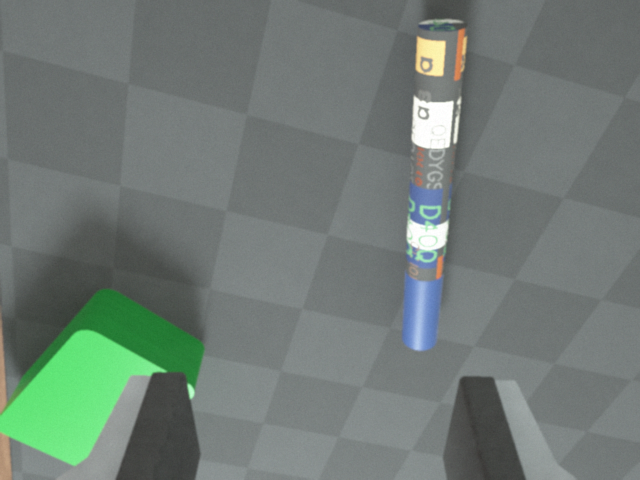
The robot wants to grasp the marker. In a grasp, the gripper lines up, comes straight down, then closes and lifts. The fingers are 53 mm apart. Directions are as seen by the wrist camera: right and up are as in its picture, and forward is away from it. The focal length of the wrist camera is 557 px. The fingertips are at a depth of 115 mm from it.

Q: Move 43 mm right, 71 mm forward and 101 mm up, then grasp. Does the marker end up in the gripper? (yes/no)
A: yes

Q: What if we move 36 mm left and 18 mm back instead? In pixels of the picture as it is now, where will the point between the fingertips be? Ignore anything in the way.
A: (117, 449)

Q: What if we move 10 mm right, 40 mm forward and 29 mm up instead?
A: (357, 267)
